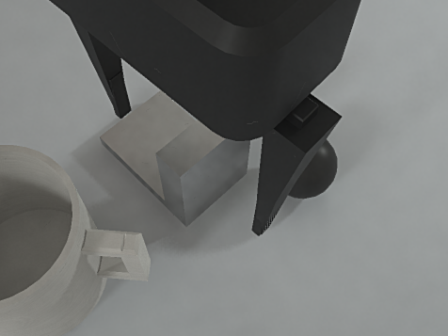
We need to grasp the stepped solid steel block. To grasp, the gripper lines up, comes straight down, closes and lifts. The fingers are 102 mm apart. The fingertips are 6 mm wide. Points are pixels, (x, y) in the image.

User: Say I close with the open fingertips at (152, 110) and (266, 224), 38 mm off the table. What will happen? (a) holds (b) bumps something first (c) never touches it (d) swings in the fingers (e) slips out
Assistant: a
